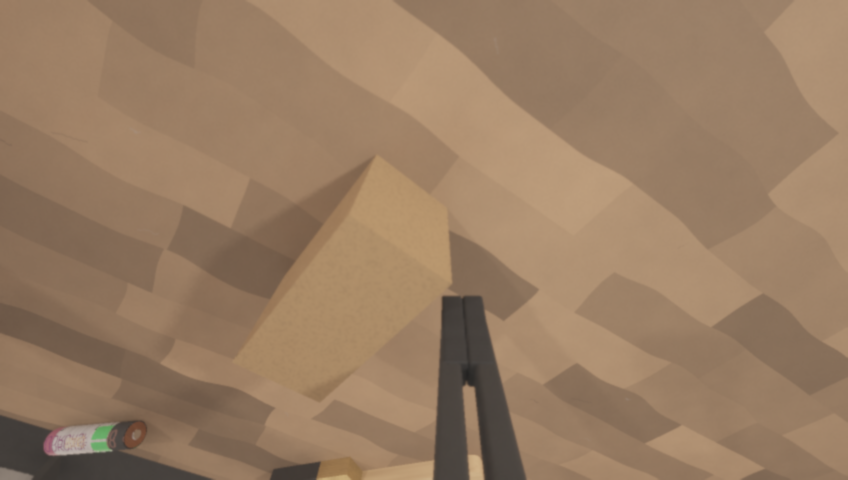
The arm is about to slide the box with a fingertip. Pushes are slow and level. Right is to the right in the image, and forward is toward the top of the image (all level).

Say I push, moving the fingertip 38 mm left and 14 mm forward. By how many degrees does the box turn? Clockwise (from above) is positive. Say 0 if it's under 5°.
-26
